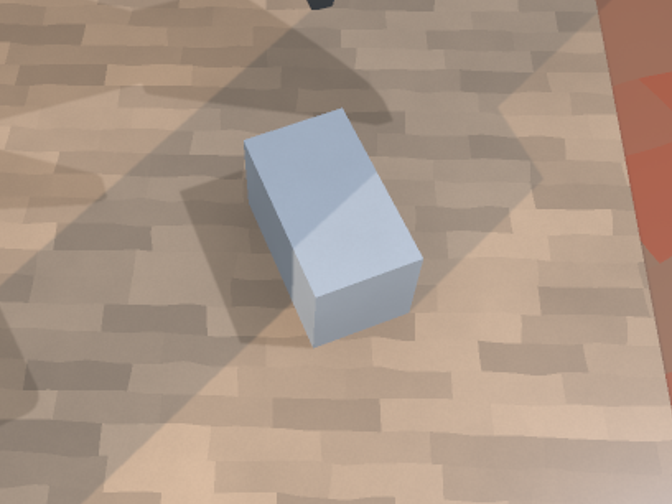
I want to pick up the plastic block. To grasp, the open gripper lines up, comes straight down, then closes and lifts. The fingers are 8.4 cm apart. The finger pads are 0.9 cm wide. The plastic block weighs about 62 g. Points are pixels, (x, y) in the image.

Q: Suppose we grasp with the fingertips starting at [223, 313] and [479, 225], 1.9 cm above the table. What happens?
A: It's held firmly, and lifts cleanly.
